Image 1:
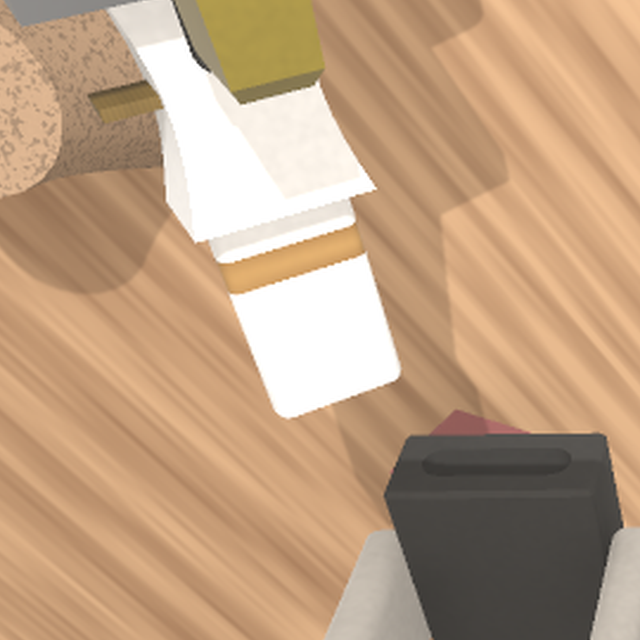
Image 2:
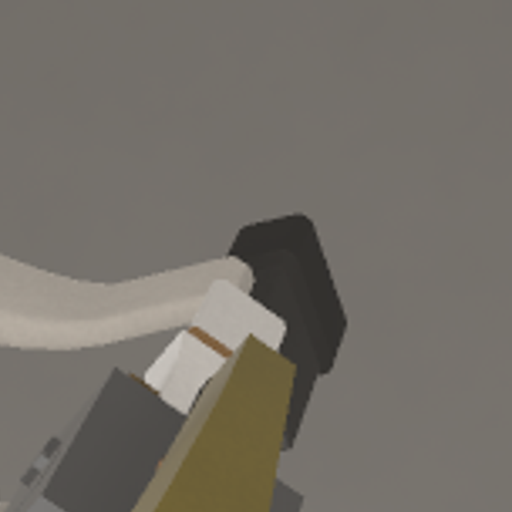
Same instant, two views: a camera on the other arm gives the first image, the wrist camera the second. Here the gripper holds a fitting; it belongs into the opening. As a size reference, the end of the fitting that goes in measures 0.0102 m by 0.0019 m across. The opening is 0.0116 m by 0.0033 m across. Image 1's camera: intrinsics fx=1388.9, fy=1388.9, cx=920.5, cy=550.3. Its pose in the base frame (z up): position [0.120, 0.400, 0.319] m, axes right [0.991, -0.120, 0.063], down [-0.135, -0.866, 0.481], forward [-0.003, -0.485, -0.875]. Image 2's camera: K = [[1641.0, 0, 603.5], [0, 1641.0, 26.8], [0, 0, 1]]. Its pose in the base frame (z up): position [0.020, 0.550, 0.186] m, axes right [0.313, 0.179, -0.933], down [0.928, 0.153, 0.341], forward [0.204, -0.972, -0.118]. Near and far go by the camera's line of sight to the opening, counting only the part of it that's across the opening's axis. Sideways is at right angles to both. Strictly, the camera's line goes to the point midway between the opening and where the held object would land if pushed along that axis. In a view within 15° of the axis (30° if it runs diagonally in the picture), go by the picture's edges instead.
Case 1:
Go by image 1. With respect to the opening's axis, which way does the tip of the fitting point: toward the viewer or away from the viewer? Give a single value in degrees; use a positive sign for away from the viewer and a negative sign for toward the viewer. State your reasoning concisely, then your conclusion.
If it were straight, the fitting would be seen about 57° from end-on
It's seen about 57° from end-on
Its rear end leans 57 - 57 = 0°
Answer: 0
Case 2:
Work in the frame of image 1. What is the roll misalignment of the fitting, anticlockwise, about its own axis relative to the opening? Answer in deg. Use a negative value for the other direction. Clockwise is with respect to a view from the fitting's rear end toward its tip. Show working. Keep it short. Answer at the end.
Across its tip, its midline runs from (281, 414) to (397, 372)
Matched to the opening, that would run from (281, 393) to (400, 392)
So it's rolled about 36° anticlockwise
Answer: 36
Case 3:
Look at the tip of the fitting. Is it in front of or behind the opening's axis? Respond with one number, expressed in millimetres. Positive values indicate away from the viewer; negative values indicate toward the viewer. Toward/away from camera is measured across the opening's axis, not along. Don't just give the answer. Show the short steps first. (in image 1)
Image 1: tip at (340, 393), opening at (496, 461)
Image 2: tip at (249, 305), opening at (241, 401)
Let g be the gap along the axis, d the offset away from image 1's camera, and s the offset to the right in image 1
s ≈ -9.7 mm
In image 1 it looks 8.0 mm out along the axis: 0.8 g + 0.6 d + 0.03 s = 8.0
In image 2 it looks -10.3 mm out along the axis: 0.56 g - 0.73 d + 0.39 s = -10.3
Solving: g = 2.3 mm, d = 10.7 mm
Answer: 10.7
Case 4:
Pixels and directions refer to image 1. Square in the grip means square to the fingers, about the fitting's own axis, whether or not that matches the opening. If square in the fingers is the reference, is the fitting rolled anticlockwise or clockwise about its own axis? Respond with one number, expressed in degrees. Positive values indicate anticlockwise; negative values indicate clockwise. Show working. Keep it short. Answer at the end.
Across its tip, its midline runs from (281, 414) to (397, 372)
Square in the fingers, that would run from (281, 414) to (397, 372)
So it's rolled about 0°
Answer: 0
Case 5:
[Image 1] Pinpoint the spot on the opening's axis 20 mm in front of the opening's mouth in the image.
(436, 234)
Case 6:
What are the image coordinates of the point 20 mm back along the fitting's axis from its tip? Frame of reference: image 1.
(260, 162)
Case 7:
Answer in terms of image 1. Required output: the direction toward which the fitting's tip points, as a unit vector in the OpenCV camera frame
[0.00, 0.73, 0.68]
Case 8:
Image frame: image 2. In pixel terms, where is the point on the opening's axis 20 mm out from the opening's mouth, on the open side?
(199, 501)
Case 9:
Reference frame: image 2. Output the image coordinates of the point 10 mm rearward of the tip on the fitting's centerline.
(229, 349)
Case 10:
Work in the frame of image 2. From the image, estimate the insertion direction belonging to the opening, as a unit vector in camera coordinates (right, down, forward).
[0.02, -0.33, 0.94]
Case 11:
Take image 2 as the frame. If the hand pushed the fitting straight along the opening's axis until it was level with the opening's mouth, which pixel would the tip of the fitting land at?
(254, 295)
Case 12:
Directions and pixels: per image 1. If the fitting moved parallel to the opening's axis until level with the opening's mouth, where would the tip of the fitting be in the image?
(348, 416)
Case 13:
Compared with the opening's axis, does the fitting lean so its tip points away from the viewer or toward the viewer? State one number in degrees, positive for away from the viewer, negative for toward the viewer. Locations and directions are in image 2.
0
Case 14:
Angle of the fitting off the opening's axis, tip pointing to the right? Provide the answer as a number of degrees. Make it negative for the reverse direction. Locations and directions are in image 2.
0
